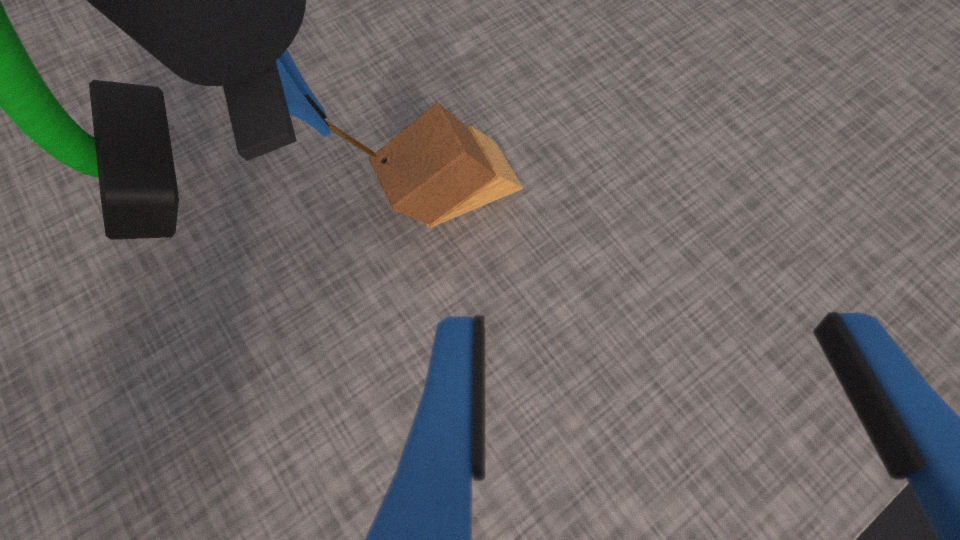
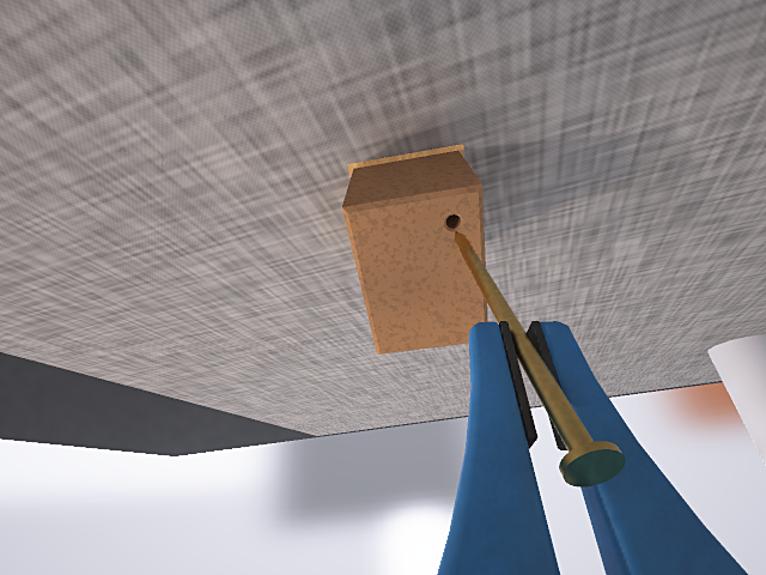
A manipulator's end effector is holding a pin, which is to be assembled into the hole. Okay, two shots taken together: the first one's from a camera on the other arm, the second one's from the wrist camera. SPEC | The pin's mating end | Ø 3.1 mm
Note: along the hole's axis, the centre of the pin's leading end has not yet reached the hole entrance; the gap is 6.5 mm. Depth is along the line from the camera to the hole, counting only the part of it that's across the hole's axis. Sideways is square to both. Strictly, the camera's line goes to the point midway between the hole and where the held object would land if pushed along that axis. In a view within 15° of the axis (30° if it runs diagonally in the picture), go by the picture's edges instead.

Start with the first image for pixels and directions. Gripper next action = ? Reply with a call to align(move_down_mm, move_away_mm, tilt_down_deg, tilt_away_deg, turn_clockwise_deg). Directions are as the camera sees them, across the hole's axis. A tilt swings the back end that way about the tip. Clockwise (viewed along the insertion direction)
align(-0.2, 0.3, 3, -4, 0)

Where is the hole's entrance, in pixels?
(383, 159)

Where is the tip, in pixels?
(376, 156)

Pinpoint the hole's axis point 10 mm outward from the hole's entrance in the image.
(372, 154)

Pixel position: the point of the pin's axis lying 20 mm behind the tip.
(352, 141)

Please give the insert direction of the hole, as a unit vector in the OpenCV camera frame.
[0.41, 0.12, 0.90]

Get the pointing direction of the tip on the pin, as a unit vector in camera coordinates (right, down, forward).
[0.43, 0.20, 0.88]

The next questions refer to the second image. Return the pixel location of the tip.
(456, 232)

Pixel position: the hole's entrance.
(453, 222)

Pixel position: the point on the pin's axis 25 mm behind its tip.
(485, 282)

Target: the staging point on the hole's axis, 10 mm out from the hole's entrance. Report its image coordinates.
(459, 237)

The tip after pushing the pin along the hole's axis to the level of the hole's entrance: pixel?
(452, 222)

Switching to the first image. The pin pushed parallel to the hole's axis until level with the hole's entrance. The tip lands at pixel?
(383, 160)

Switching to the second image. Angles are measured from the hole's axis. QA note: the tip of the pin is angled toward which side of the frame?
Left

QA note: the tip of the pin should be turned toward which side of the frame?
Right

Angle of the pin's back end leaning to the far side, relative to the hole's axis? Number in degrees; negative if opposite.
2

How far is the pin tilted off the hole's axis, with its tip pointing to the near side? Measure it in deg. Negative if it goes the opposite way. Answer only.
2
